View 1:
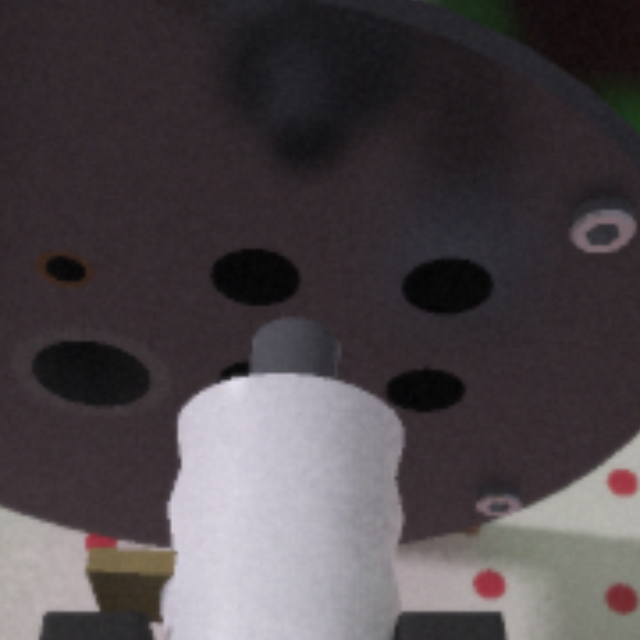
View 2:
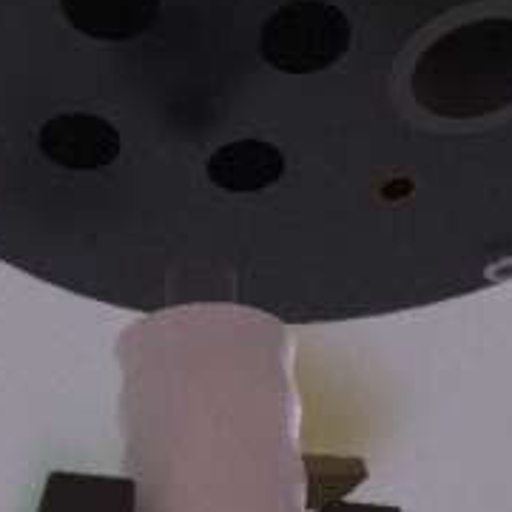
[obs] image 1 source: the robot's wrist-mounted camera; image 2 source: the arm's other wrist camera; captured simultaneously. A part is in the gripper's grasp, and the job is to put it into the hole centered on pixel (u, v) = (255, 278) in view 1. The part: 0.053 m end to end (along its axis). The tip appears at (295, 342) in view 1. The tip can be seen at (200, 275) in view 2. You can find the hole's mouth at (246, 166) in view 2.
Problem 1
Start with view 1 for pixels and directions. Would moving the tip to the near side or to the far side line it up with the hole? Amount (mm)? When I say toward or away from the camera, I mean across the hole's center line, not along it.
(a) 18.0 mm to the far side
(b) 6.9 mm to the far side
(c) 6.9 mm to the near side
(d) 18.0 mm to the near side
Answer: b
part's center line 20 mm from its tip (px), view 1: (285, 512)
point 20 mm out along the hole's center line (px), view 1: (244, 429)
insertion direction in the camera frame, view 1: [0.06, -0.92, 0.38]
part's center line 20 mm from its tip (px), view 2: (207, 412)
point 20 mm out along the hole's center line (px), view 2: (256, 297)
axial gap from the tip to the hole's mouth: 13.1 mm
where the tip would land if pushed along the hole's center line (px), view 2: (195, 193)
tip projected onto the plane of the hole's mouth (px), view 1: (301, 241)
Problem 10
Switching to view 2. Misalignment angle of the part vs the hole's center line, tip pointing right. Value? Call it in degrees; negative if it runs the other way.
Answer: 0
